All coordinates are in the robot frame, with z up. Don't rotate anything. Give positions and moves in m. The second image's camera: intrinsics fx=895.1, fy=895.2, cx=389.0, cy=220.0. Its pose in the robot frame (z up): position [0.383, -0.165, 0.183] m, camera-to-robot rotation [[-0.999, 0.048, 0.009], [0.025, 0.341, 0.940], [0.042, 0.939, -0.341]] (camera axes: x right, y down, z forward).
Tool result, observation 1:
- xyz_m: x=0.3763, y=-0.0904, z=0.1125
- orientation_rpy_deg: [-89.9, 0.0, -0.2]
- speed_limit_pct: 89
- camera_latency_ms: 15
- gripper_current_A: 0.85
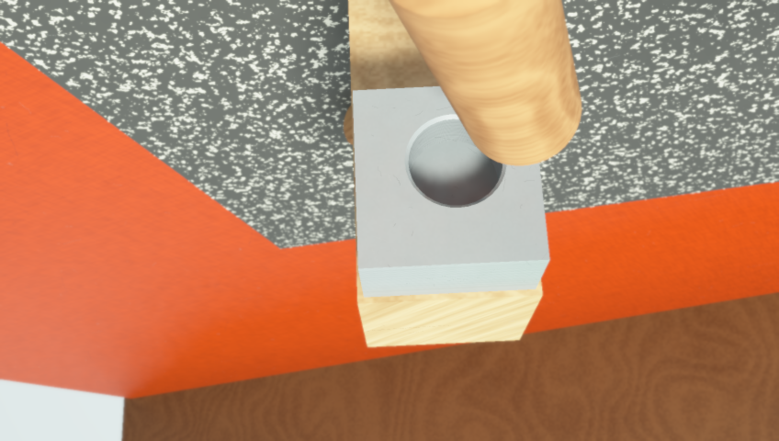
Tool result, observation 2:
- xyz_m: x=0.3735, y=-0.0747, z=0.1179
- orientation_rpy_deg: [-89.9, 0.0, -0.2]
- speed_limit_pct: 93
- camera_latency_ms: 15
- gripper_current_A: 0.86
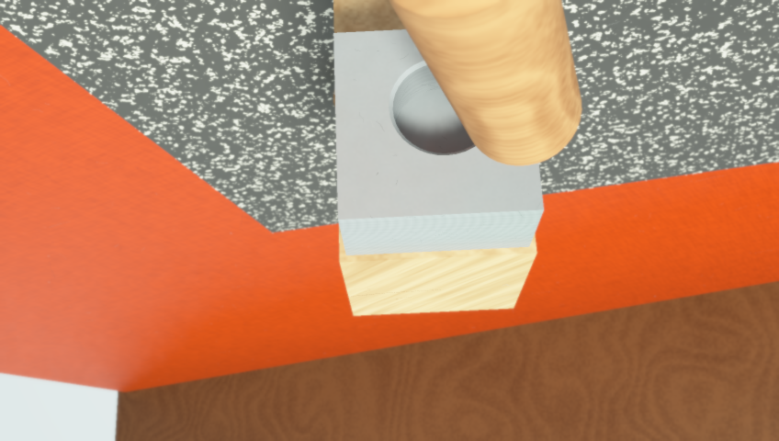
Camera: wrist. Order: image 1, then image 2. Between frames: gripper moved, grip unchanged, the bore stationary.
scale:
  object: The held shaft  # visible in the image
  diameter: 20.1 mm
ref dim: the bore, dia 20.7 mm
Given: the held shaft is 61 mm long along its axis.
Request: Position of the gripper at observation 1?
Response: x=0.3763, y=-0.0904, z=0.1125
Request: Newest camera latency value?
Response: 15 ms
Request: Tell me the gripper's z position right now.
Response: 0.1179 m
